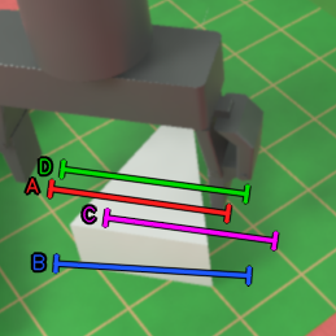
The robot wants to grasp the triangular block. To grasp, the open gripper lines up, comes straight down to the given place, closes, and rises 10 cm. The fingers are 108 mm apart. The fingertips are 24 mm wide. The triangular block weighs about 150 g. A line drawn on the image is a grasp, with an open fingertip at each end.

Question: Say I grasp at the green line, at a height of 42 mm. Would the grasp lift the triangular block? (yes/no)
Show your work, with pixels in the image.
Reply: Open fingertips: (62, 169) and (246, 194)
Way in: clear.
Between the pads: nothing. They close 3 mm short of it.
Answer: no
